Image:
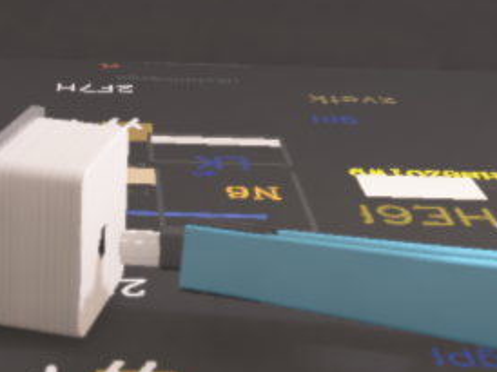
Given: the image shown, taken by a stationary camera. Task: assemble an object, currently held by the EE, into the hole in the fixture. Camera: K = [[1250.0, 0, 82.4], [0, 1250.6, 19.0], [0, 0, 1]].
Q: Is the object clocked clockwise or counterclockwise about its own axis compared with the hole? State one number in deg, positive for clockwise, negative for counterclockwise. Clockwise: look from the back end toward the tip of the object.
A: 19
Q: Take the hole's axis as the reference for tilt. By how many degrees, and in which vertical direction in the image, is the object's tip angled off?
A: 5° down
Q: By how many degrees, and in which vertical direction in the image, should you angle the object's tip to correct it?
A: 5° up
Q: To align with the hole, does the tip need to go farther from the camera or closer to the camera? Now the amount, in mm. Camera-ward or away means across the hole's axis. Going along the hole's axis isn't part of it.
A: Unclear from this view: probably between 5.0 mm closer and 7.0 mm farther. I'd look again from closer, or from another side.
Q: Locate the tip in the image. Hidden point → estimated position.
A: (121, 246)
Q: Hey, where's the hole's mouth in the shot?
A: (102, 241)
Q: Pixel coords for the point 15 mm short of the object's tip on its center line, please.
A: (162, 249)
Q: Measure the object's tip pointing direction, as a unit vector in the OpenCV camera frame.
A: [-0.96, -0.01, 0.28]
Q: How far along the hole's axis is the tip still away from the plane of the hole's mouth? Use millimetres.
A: 7.3 mm
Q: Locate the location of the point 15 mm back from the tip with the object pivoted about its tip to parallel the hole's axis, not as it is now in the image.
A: (162, 252)
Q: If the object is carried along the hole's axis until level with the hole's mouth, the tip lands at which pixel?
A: (102, 244)
